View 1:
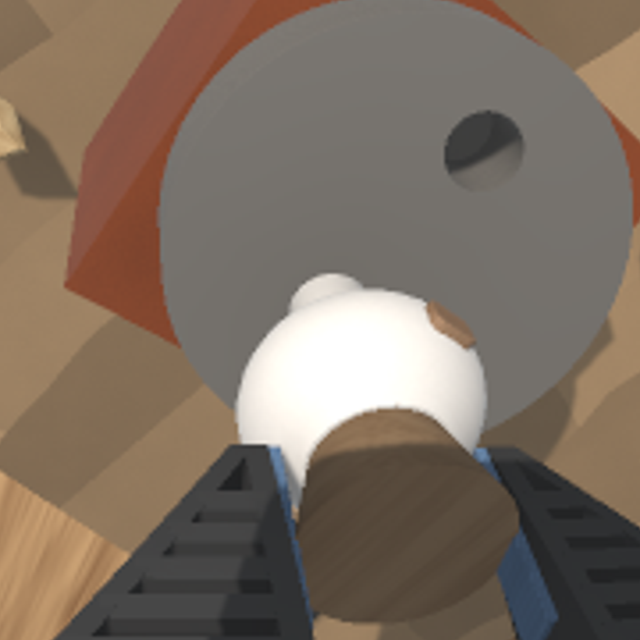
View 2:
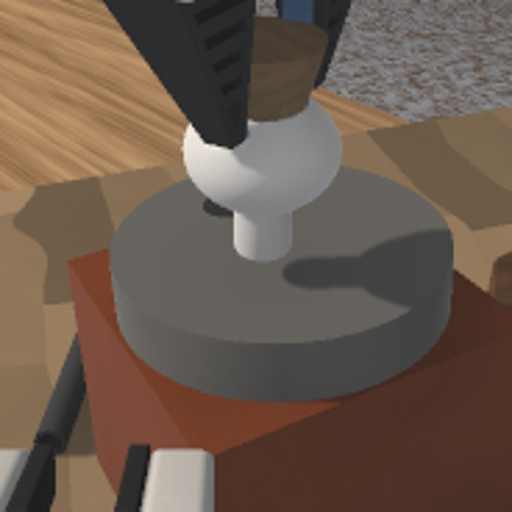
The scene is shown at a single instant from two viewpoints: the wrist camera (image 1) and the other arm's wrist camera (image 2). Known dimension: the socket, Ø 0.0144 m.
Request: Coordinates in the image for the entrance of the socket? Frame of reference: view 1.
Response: x=484, y=152
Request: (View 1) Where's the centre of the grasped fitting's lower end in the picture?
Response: x=329, y=307
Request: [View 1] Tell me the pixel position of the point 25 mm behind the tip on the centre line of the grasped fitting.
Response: x=361, y=405
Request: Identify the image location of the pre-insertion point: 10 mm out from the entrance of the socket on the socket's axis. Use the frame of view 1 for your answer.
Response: x=507, y=175
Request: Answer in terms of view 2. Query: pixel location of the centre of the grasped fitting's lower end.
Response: x=262, y=246
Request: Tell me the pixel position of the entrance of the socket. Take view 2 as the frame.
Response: x=228, y=204
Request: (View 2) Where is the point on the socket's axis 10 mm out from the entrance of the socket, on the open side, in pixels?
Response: x=226, y=171
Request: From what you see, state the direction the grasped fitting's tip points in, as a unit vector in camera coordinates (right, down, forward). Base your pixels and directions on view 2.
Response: [0.02, 0.89, 0.46]
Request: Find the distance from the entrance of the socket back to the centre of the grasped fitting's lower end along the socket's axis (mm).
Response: 8
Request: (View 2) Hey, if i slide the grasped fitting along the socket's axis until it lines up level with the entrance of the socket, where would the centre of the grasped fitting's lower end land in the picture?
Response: x=264, y=273
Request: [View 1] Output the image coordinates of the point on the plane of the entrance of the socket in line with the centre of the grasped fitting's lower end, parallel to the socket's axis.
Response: x=320, y=284
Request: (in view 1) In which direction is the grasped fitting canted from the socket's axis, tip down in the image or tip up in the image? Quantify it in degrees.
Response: 2 degrees up
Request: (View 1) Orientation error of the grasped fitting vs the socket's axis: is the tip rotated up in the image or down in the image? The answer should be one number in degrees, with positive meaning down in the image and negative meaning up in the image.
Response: -2
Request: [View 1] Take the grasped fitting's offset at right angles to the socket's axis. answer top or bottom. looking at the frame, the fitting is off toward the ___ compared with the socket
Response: bottom
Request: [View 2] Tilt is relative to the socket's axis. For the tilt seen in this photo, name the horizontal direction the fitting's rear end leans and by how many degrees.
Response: Right, 2°
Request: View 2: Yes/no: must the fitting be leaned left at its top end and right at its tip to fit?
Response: yes
